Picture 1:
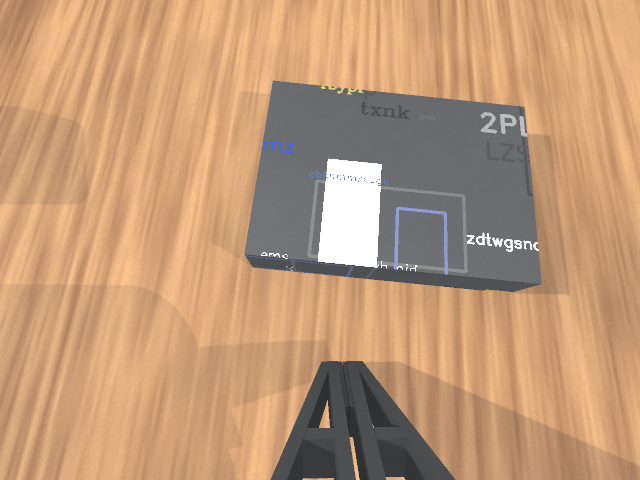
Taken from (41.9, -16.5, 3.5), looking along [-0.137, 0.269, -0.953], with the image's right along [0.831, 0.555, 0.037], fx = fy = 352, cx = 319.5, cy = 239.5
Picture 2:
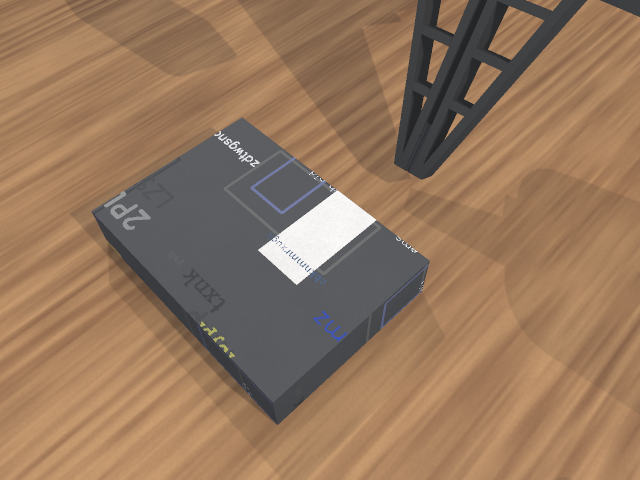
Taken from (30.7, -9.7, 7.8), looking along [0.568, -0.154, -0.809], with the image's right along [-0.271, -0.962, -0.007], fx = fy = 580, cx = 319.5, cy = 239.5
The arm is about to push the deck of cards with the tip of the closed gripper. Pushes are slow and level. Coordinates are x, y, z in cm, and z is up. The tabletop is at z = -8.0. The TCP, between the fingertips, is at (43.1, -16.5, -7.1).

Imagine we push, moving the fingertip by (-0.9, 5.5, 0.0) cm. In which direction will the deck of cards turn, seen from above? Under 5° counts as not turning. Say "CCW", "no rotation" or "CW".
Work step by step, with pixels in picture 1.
The push goes from (341, 374) to (408, 208).
In picture 1, it goes mostly up.
The center of mass is at (390, 186).
The push's line passes right of the center of mass.
Pushing up, right of the center of mass, turns it counterclockwise.
Answer: CCW

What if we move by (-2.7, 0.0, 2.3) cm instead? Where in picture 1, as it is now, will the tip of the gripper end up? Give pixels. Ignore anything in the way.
(252, 311)

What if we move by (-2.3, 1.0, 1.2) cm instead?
(294, 294)

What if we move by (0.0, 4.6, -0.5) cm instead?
(415, 249)

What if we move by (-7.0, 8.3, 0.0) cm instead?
(304, 65)
